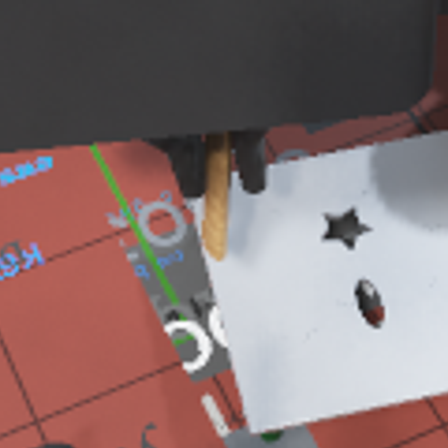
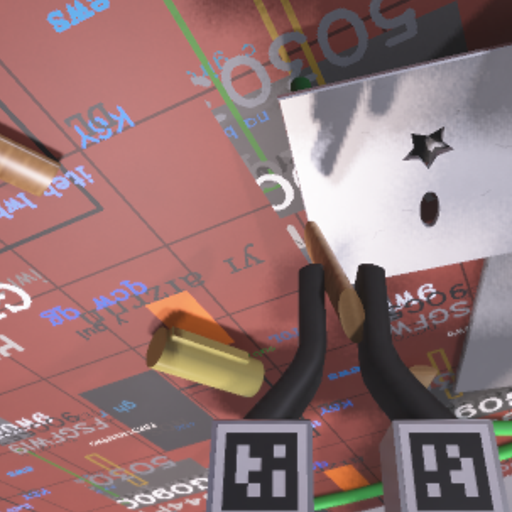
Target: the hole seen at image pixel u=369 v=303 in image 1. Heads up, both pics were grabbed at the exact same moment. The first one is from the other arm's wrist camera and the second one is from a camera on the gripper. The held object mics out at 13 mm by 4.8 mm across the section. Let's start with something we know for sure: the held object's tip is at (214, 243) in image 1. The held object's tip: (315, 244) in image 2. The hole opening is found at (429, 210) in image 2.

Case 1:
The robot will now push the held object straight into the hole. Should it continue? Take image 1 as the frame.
Not yet. Swing the held object's rear end 4° left and 21° towards the camera, pivoting on its tip. Shift the held object 34 mm right and 4 mm towards the camera. Then push it straight in.
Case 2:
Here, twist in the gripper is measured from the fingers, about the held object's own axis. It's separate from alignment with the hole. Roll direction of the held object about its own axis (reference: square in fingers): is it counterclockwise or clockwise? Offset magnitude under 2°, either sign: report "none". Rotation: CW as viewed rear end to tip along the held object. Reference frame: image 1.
Counterclockwise
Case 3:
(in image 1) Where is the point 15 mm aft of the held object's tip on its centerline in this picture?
(217, 181)
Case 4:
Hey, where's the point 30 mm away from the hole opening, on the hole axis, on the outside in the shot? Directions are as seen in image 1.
(378, 219)
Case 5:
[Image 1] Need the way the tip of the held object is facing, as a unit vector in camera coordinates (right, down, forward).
[-0.06, 0.75, 0.65]
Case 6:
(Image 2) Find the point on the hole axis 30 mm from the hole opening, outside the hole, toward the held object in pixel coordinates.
(462, 295)
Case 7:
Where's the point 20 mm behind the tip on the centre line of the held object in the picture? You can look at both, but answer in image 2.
(336, 284)
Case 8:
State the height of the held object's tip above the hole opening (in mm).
16
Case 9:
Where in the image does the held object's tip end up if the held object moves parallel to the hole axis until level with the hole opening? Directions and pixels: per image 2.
(308, 200)
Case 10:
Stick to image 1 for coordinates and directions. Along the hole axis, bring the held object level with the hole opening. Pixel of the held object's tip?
(218, 286)
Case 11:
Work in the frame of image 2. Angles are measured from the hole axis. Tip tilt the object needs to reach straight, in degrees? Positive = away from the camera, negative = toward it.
-18°
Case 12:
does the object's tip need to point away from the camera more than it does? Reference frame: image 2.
no
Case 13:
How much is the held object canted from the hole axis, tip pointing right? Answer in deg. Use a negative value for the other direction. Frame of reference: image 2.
-11
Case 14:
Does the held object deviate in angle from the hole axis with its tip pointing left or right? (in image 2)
Left
